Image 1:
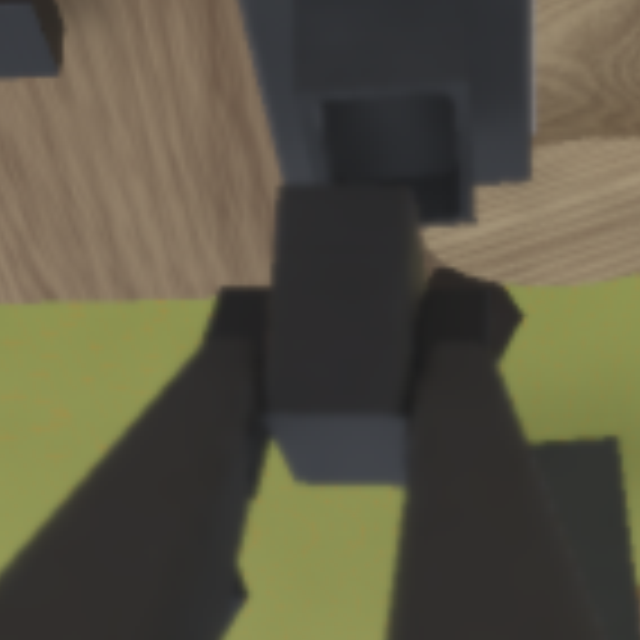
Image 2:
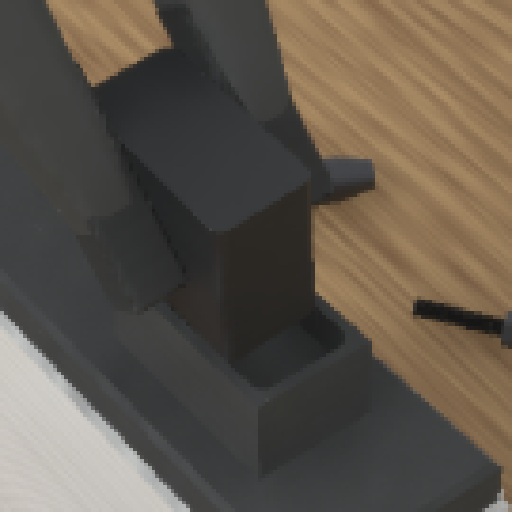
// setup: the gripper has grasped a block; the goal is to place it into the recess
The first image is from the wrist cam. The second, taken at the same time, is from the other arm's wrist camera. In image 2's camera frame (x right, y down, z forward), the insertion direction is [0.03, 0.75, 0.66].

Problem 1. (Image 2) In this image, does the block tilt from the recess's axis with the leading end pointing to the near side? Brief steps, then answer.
If it were straight, the block would be seen about 46° from end-on
It's seen about 39° from end-on
Its back end leans 46 - 39 = 7° to the near side, so its leading end points to the far side
=> No
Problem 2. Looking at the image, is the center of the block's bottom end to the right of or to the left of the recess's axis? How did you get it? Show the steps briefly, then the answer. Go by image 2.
Leading end at (206, 266), recess at (236, 301)
Gap along the axis ≈ 8.1 mm
Pushed straight in, it lands at (208, 315)
Its miss has a component of 28.9 px left
Scale that way ≈ 8.51 px/mm
Offset = 28.9 / 8.51 = 3.4 mm
=> Left
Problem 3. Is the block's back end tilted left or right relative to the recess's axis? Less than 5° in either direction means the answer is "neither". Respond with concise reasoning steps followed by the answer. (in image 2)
Leading end at (206, 266)
20 mm back along its center line: (194, 148)
If it were straight, that would be at (199, 133)
The difference has a component of 5.9 px left
At about 9.32 px/mm, that's 5.9 / 9.32 = 0.6 mm
Its back end leans asin(0.6 / 20) = 2° that way, so its leading end points right
=> neither
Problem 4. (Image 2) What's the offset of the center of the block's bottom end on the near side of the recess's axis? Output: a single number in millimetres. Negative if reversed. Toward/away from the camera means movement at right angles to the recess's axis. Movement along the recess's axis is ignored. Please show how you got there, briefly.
Image 2: leading end at (206, 266), recess at (236, 301)
Image 1: leading end at (355, 237), recess at (391, 164)
Let g be the gap along the axis, d the offset away from image 2's camera, and s the offset to the right in image 2
s ≈ -3.4 mm
In image 2 it looks 4.1 mm out along the axis: 0.7 g + 0.71 d + 0.01 s = 4.1
In image 1 it looks 7.0 mm out along the axis: 0.87 g - 0.41 d + 0.27 s = 7.0
Solving: g = 8.1 mm, d = -2.2 mm
=> 2.2
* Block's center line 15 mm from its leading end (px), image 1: (349, 381)
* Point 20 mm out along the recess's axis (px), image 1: (403, 345)
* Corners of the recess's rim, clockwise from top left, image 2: (125, 265), (215, 217), (353, 339), (259, 393)
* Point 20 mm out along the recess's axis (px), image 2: (232, 174)
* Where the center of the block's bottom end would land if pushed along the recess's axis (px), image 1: (352, 166)
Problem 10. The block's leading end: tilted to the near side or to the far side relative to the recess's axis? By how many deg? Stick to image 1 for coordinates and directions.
Near side, 5°
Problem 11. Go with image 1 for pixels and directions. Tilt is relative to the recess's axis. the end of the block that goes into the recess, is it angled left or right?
right
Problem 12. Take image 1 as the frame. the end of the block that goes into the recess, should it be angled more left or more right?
left
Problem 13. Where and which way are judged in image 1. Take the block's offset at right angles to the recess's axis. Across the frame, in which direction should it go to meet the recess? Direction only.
right
